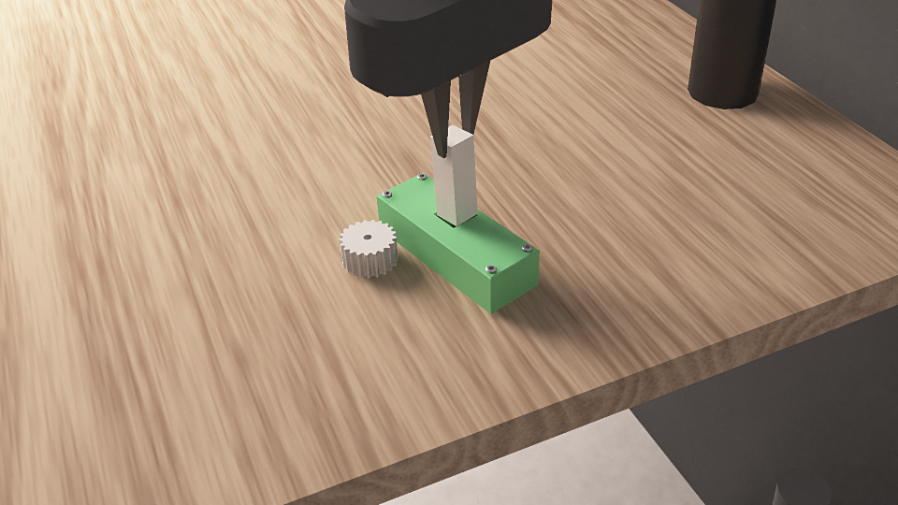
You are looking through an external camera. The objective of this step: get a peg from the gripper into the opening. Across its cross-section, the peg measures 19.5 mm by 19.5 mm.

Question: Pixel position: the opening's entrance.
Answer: [455, 214]
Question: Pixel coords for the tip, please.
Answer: [457, 214]
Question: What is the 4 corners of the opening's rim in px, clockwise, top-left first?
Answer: [433, 213], [457, 201], [477, 215], [453, 228]
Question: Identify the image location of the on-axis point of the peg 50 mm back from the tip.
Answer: [452, 150]
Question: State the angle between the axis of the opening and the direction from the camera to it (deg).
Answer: 52.8°
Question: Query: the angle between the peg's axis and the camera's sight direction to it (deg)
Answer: 54.8°
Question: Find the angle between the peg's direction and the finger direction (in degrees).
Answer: 4.5°
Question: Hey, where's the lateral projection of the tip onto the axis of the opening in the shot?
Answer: [455, 213]
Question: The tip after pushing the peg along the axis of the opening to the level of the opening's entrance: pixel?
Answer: [457, 215]
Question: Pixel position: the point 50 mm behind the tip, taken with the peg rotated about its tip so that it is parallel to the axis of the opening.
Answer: [455, 152]
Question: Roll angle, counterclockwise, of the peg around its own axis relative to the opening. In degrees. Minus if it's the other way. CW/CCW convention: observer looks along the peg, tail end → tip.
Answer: 3.3
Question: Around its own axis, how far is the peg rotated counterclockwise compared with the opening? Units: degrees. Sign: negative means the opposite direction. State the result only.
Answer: 3.3
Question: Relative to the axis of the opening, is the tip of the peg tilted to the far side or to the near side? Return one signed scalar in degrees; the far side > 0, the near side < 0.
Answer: -1.9
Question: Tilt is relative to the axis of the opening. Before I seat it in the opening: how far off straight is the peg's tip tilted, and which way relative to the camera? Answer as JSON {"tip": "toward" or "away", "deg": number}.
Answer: {"tip": "toward", "deg": 1.9}
